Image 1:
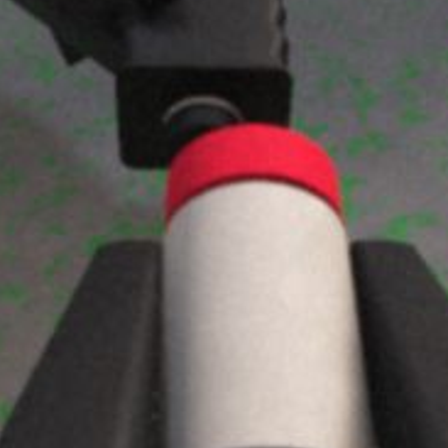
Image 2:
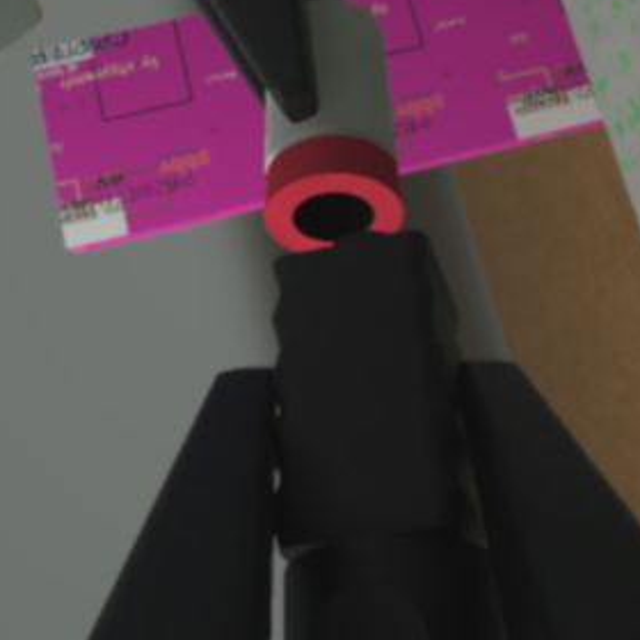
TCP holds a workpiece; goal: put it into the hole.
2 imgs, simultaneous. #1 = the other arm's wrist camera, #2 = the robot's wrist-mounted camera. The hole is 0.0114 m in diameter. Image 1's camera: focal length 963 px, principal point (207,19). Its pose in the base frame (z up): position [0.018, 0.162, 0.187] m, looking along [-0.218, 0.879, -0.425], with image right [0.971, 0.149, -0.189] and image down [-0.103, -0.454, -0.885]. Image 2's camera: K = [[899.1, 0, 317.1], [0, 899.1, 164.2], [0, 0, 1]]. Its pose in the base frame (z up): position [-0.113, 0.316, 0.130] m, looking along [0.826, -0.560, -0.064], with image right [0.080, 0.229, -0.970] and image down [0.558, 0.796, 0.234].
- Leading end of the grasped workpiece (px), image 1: (203,153)
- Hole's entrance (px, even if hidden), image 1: (251,187)
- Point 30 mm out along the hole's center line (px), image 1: (244,27)
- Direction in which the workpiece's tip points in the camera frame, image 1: [0.00, 0.60, -0.80]
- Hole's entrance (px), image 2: (333,217)
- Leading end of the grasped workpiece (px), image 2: (367,253)
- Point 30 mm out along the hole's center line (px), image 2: (342,417)
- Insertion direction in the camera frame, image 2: [-0.02, -0.76, 0.65]
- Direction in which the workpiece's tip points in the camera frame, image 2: [-0.02, -0.76, 0.65]
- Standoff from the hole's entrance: 11.1 mm
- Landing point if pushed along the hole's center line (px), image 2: (362,185)
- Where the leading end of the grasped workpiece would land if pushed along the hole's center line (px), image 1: (202,220)

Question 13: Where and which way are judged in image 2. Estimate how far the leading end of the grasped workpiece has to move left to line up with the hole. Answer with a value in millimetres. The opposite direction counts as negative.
4.2

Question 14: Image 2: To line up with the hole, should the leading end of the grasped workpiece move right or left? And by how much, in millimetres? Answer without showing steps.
4.2 mm left

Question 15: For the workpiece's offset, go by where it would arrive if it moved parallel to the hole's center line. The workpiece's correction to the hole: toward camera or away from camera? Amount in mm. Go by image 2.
Away from camera, 6.9 mm.

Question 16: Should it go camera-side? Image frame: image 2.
No.

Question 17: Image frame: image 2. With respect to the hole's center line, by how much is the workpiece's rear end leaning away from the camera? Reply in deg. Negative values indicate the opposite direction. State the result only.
0

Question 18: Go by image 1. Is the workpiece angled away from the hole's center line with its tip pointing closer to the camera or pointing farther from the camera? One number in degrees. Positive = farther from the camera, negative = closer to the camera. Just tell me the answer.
0

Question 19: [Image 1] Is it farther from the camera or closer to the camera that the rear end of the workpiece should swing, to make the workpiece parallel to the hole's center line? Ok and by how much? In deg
0 degrees

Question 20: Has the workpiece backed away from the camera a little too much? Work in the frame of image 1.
Yes

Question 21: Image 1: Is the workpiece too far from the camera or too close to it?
Too far from the camera, by 5.6 mm.
